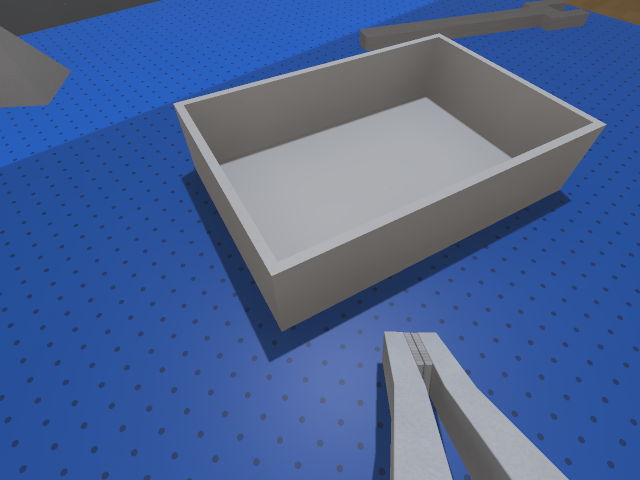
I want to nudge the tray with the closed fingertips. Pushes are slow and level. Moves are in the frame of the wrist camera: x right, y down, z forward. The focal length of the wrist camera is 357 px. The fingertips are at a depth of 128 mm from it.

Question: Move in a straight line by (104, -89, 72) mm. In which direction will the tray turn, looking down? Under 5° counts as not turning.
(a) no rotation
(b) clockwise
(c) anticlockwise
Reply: c

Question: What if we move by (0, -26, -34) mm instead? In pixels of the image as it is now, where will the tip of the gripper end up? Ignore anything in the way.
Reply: (440, 284)
